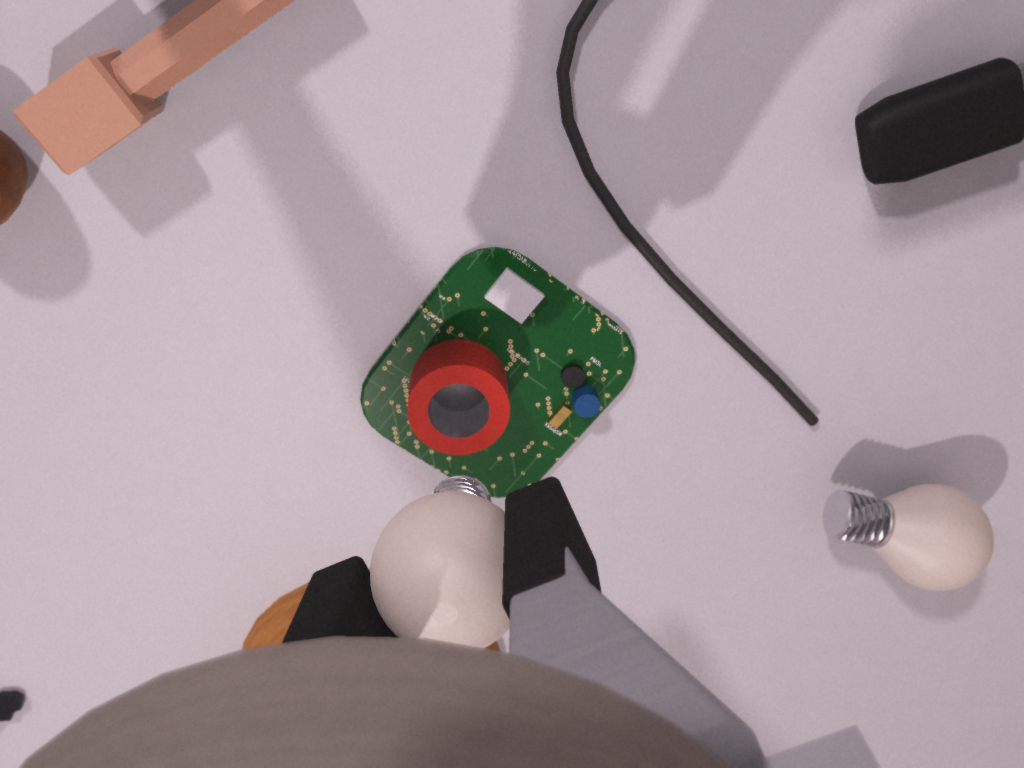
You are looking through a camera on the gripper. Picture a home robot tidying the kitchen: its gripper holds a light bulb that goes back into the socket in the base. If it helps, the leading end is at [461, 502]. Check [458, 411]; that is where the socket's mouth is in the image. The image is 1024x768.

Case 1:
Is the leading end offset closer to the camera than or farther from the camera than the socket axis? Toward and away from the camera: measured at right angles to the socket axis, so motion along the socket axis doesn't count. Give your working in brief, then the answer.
Leading end at [461, 502], socket at [458, 411]
Gap along the axis ≈ 27.8 mm
Pushed straight in, it lands at [461, 429]
Its miss has a component of 18.1 px farther from the camera
Scale that way ≈ 4.04 px/mm
Offset = 18.1 / 4.04 = 4.5 mm
Answer: farther
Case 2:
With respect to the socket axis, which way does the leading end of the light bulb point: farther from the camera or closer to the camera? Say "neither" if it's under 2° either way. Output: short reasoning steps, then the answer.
If it were straight, the light bulb would be seen about 35° from end-on
It's seen about 24° from end-on
Its back end leans 35 - 24 = 11° closer to the camera, so its leading end points farther from the camera
Answer: farther
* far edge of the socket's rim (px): [458, 437]
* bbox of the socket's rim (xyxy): [427, 383, 489, 437]
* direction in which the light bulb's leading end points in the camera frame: [0.00, -0.28, 0.96]
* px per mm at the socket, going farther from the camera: 4.1
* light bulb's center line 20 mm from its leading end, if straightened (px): [461, 570]
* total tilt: 11°
